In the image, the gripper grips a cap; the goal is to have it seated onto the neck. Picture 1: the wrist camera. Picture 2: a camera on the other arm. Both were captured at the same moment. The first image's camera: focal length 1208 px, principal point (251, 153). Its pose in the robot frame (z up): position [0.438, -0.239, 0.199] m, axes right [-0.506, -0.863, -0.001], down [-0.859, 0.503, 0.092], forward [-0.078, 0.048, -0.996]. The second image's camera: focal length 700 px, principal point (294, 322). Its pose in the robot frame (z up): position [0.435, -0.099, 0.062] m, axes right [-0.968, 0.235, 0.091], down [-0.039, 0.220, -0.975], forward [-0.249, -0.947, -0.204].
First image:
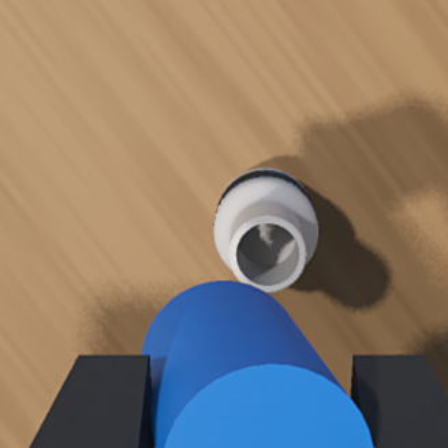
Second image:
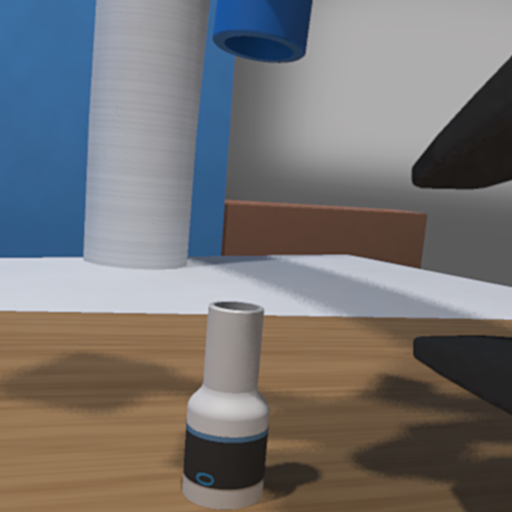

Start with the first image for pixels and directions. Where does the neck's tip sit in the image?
(267, 254)

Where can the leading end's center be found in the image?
(221, 358)

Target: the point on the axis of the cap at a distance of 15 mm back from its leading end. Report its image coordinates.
(241, 404)

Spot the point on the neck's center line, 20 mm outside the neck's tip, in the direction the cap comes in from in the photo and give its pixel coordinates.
(269, 284)

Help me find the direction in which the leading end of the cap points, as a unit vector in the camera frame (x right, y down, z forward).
[-0.14, -0.10, 0.99]

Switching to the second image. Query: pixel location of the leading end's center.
(259, 48)

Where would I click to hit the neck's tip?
(236, 306)

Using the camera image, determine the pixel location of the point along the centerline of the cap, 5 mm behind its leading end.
(262, 17)

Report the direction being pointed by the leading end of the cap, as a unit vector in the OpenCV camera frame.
[-0.13, 0.99, 0.07]

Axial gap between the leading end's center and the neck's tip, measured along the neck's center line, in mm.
45.1 mm

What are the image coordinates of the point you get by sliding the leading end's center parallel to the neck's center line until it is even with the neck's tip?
(238, 312)

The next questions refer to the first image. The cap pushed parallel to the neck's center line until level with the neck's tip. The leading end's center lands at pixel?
(230, 271)

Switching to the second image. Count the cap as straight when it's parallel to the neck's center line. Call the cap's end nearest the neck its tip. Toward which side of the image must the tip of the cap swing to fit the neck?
Right

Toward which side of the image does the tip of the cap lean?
Left

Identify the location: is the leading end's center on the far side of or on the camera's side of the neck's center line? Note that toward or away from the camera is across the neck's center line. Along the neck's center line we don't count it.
Camera's side

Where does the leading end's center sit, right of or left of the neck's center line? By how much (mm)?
0.5 mm right

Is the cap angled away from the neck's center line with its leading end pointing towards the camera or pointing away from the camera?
Towards

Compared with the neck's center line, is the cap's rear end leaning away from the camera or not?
Yes

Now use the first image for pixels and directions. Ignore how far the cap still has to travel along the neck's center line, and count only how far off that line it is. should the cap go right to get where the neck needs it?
yes

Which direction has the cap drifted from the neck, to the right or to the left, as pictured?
It has drifted to the left.
